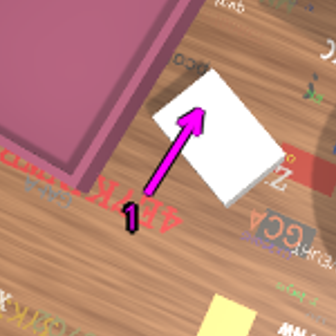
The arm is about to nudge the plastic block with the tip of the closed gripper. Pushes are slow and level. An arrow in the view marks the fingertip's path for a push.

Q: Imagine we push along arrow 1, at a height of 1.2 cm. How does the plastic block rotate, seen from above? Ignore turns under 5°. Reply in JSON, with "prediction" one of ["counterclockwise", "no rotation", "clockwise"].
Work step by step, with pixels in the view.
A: The push goes from [148, 192] to [198, 112].
In the view, it goes mostly up.
The center of mass is at [219, 140].
The push's line passes left of the center of mass.
Pushing up, left of the center of mass, turns it clockwise.
Answer: {"prediction": "clockwise"}
